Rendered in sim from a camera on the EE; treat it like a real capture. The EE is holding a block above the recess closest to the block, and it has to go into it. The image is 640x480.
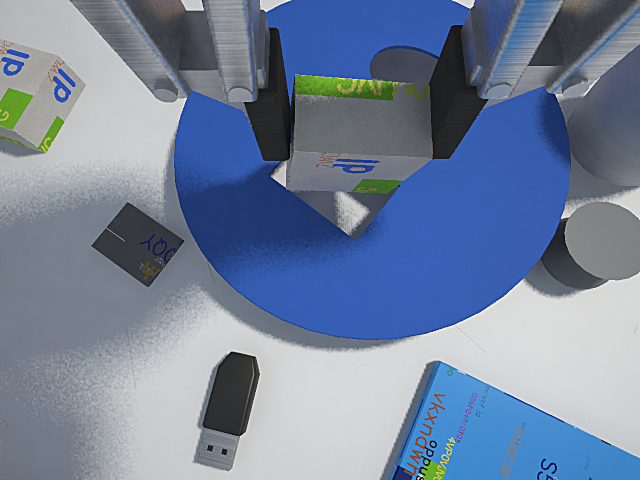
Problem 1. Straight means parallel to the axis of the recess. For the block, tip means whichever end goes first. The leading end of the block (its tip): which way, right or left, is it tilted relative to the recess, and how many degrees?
Left, 10°
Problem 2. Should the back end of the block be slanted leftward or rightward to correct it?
It should be slanted leftward.
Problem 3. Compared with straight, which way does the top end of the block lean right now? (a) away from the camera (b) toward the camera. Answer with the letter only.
b
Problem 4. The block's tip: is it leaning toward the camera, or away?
away
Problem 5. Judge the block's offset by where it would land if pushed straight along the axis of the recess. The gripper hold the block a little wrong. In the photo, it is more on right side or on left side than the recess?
Right side
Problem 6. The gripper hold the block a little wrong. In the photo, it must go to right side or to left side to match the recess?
Left side
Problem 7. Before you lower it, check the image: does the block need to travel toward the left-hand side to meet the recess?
Yes
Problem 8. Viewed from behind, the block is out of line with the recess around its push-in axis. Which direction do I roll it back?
Clockwise
